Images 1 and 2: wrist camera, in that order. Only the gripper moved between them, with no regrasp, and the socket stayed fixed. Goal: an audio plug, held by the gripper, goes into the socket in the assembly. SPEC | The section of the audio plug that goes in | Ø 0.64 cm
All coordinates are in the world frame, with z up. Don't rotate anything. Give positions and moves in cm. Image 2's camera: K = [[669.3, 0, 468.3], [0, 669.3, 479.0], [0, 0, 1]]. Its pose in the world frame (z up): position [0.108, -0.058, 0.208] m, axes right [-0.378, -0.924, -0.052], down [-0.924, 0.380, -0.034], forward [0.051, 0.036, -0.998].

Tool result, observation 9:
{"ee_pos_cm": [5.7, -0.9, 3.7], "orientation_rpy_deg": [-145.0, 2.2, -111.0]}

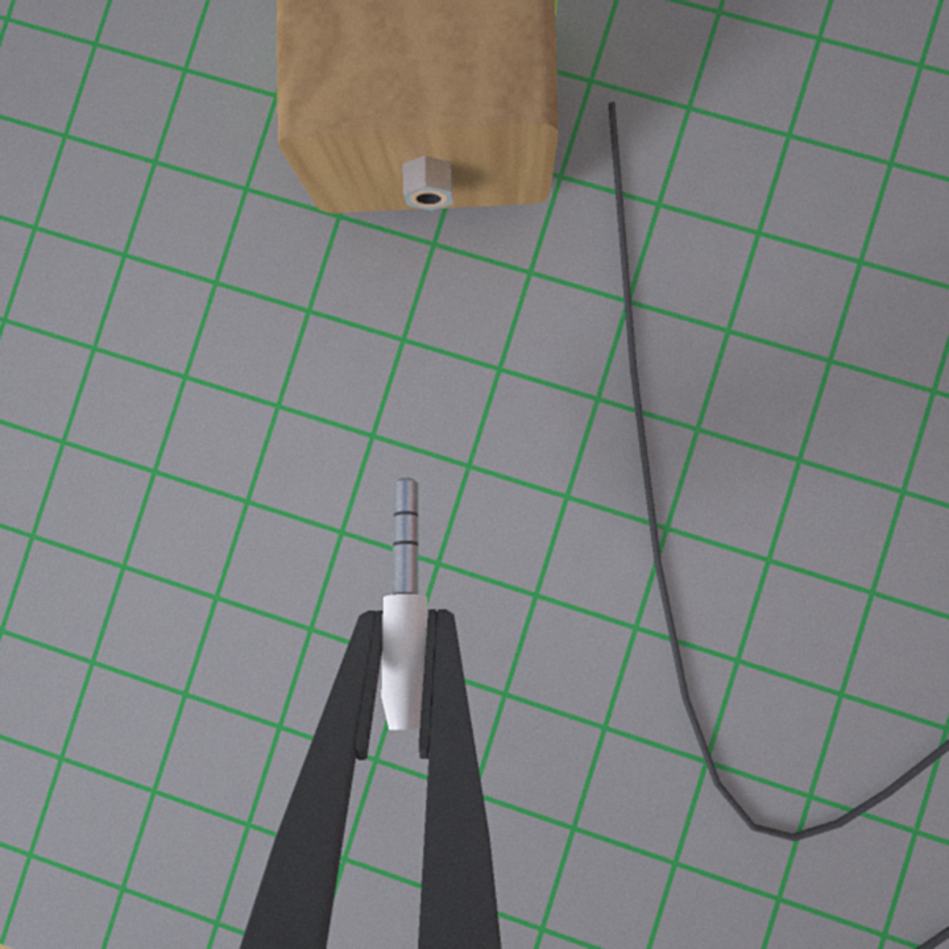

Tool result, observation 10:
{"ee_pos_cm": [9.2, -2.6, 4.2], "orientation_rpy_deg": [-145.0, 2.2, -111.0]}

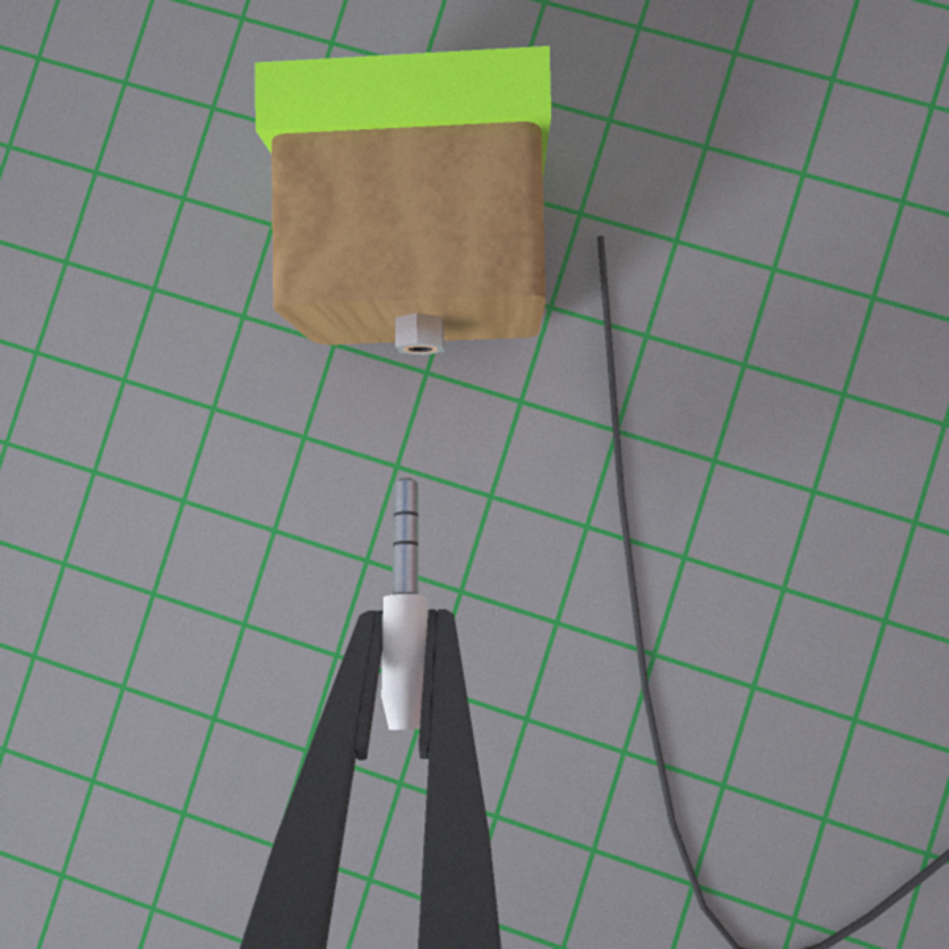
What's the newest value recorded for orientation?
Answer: [-145.0, 2.2, -111.0]

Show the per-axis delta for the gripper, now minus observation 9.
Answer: [3.5, -1.7, 0.5]
